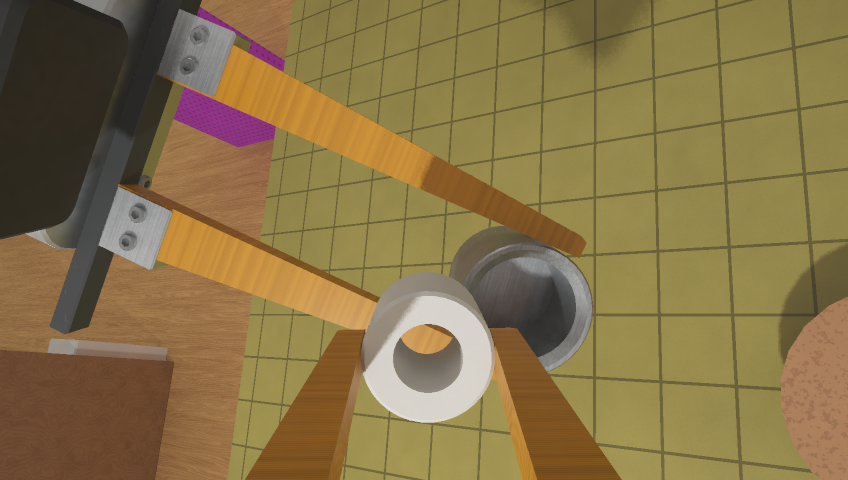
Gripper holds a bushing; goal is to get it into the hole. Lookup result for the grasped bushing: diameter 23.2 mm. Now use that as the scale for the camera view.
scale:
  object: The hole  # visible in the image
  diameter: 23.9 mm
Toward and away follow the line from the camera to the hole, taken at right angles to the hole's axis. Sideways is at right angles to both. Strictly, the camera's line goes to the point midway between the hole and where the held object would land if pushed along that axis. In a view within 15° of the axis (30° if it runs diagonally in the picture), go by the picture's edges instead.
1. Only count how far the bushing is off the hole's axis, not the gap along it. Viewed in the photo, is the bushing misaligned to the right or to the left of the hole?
Left

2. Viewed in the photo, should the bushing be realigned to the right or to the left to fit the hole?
Right

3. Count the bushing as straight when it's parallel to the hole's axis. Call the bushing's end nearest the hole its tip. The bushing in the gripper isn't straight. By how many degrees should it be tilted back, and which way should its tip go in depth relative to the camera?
2.4°, tip toward the camera
